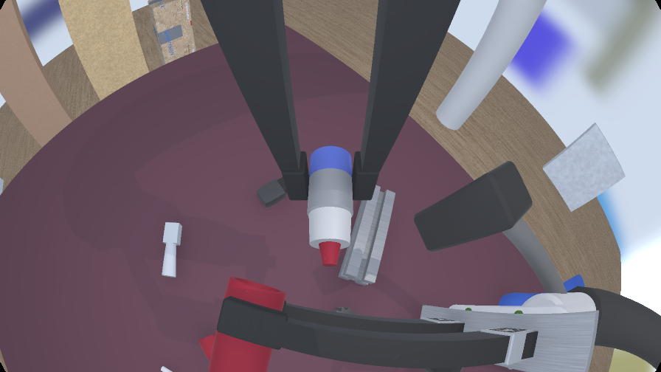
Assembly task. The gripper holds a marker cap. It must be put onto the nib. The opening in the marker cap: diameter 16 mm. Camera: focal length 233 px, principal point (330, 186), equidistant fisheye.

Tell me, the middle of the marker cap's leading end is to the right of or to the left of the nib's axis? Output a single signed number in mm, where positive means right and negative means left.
-23
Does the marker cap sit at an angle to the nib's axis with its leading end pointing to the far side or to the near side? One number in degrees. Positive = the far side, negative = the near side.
-9
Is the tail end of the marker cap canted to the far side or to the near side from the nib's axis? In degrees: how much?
9° to the far side
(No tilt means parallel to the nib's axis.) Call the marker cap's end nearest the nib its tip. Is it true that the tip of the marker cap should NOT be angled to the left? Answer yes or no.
no
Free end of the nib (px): (329, 265)
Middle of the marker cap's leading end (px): (257, 285)
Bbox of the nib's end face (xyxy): [322, 263, 336, 266]
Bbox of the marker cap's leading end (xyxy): [229, 276, 286, 293]
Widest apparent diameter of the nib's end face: 14 px
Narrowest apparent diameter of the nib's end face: 3 px
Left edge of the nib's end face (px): (322, 264)
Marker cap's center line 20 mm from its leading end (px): (244, 339)
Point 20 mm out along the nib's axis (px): (328, 324)
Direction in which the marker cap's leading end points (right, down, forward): [0.22, -0.89, 0.39]
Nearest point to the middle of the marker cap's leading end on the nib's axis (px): (329, 289)
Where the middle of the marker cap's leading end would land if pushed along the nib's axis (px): (260, 261)
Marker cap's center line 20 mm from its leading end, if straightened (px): (254, 343)
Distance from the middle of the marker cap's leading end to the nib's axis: 23 mm
